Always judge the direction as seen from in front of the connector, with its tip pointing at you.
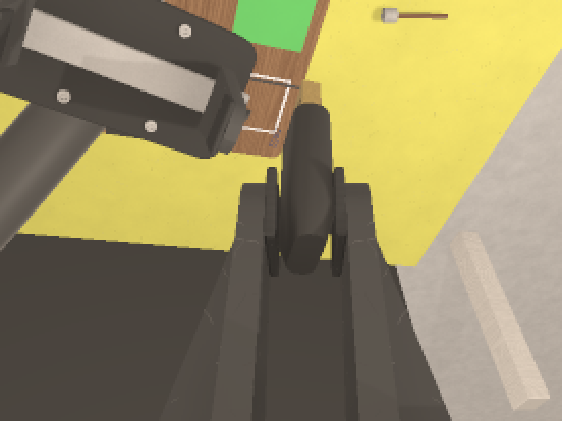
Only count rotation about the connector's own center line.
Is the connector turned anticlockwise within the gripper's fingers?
Yes
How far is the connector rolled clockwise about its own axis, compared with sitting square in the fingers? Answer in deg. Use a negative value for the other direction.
-14
